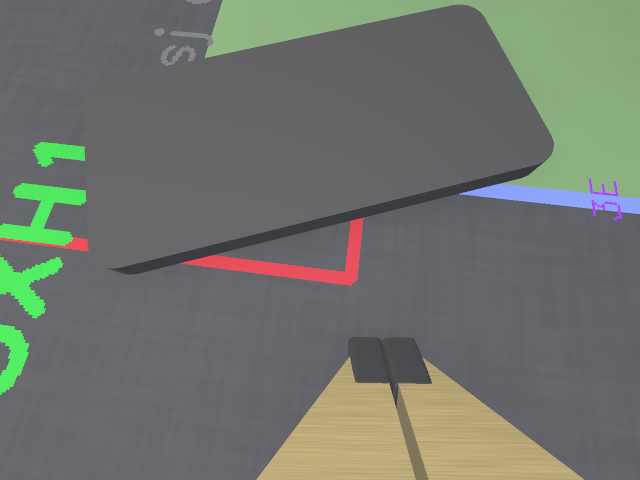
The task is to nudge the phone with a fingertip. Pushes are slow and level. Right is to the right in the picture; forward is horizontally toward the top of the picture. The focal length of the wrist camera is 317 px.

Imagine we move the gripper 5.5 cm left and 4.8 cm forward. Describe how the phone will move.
It slides, and turns clockwise by about 20° (seen from above).

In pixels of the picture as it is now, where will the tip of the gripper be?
[192, 192]
